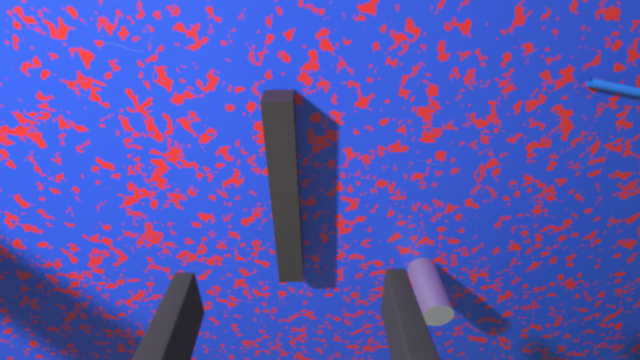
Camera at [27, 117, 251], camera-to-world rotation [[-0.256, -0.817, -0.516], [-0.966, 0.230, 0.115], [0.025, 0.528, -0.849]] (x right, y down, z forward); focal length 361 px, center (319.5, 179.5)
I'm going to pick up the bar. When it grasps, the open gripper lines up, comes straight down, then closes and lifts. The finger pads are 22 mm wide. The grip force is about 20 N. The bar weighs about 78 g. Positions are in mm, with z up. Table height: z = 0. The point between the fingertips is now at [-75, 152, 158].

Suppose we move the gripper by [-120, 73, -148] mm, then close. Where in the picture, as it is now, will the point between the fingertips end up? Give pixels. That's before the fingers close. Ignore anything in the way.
[261, 265]

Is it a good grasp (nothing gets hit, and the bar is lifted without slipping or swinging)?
No.

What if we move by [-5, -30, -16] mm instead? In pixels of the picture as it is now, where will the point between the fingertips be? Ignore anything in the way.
[367, 254]

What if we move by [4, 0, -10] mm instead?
[290, 265]
